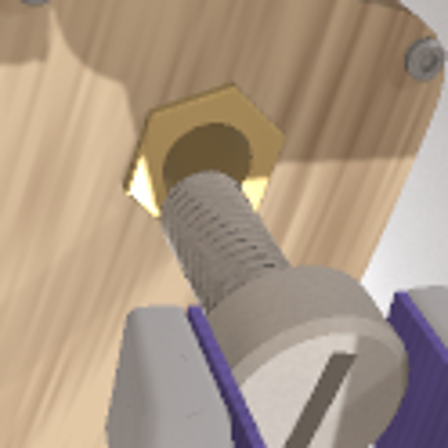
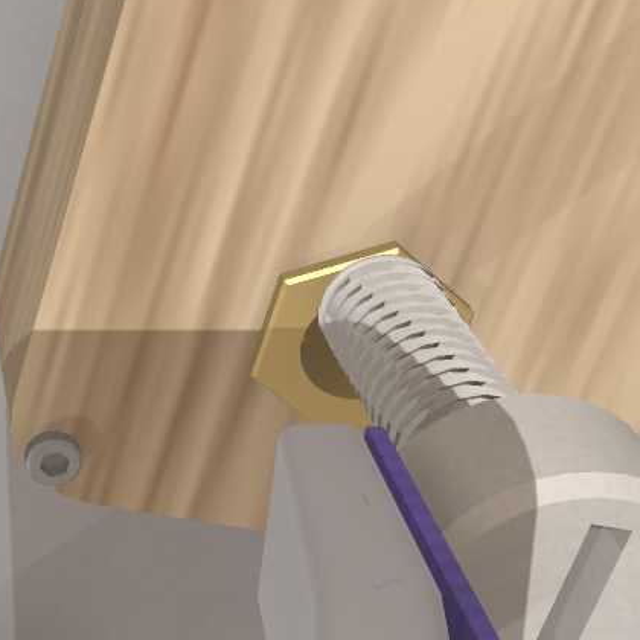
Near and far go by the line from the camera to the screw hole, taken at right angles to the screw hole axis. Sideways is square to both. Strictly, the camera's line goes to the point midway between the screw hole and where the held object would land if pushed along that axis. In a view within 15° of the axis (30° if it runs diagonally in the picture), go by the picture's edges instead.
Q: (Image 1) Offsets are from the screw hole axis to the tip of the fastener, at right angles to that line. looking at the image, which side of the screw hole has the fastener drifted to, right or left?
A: left
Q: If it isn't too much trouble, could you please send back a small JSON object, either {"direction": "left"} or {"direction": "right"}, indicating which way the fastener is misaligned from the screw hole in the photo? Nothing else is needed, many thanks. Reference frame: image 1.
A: {"direction": "left"}
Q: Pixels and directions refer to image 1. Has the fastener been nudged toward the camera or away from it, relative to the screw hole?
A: Away from it
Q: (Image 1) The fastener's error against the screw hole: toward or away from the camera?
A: Away
